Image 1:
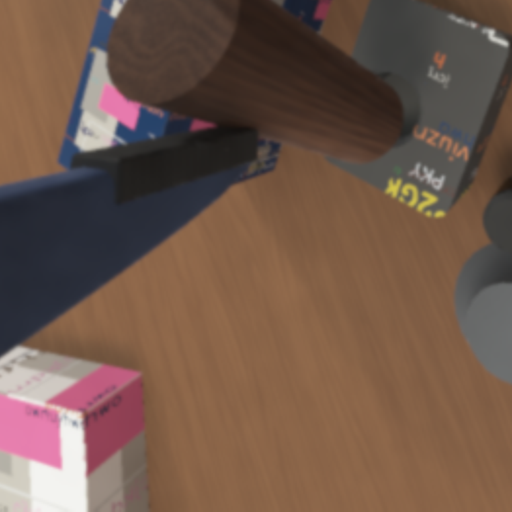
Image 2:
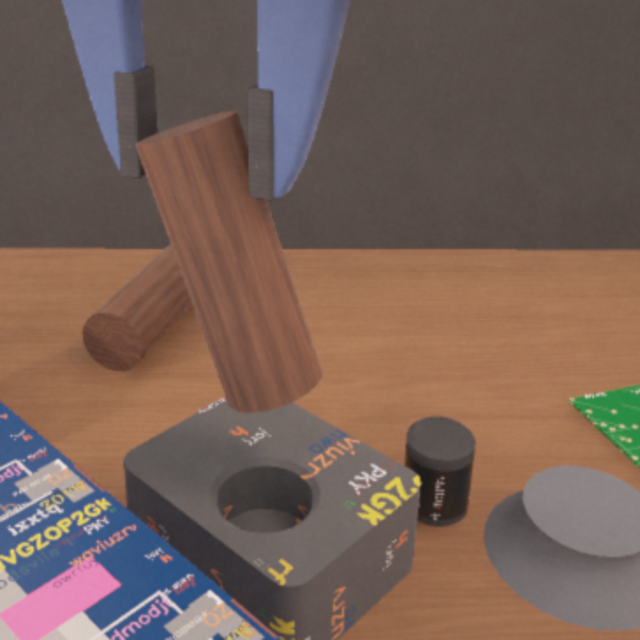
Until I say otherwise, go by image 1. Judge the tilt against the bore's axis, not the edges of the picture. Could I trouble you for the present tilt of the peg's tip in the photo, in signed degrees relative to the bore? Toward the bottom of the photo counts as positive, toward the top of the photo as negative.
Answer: +19°

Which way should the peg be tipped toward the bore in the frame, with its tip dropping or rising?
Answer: rising

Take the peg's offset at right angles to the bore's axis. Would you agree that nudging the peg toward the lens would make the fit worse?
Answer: Yes

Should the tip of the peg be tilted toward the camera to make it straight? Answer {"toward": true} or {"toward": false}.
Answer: {"toward": true}

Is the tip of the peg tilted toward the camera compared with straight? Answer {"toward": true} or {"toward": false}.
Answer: {"toward": false}

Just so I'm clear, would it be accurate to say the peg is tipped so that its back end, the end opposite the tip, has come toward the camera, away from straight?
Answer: Yes
